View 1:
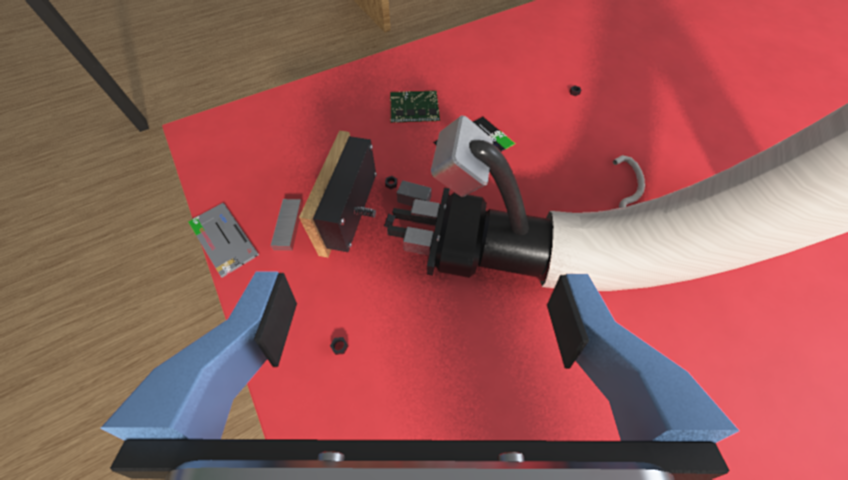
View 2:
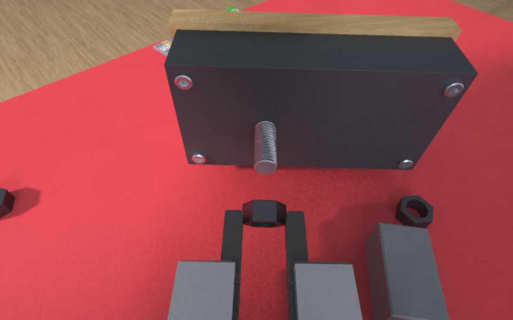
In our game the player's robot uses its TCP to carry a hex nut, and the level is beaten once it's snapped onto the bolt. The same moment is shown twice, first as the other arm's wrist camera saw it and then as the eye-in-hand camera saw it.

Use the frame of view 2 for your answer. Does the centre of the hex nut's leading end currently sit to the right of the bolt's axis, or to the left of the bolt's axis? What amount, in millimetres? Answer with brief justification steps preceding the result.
Leading end at (264, 204), bolt at (265, 168)
Gap along the axis ≈ 9.9 mm
Pushed straight on, it lands at (264, 180)
Its miss has a component of 1.2 px to the left
Scale that way ≈ 2.88 px/mm
Offset = 1.2 / 2.88 = 0.4 mm
Answer: 0.4 mm left
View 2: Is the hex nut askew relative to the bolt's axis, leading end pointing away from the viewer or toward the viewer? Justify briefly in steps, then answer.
If it were straight, the hex nut would be seen about 59° from end-on
It's seen about 77° from end-on
Its tail end leans 77 - 59 = 18° away from the viewer, so its leading end points toward the viewer
Answer: Toward
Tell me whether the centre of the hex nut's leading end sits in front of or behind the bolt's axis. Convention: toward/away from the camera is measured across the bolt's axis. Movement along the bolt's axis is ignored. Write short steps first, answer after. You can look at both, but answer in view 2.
View 2: leading end at (264, 204), bolt at (265, 168)
View 1: leading end at (386, 219), bolt at (374, 213)
Let g be the gap along the axis, d the offset away from view 2's camera, and s the offset to the right in view 2
s ≈ -0.4 mm
In view 2 it looks 12.1 mm out along the axis: 0.79 g + 0.61 d = 12.1
In view 1 it looks 11.0 mm out along the axis: 0.97 g + 0.21 d + 0.12 s = 11.0
Solving: g = 9.9 mm, d = 7.1 mm
Answer: Behind
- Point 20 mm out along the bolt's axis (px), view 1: (396, 217)
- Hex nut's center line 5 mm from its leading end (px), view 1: (391, 221)
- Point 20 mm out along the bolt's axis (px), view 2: (265, 221)
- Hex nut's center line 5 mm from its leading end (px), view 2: (264, 219)
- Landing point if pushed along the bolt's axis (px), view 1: (375, 218)
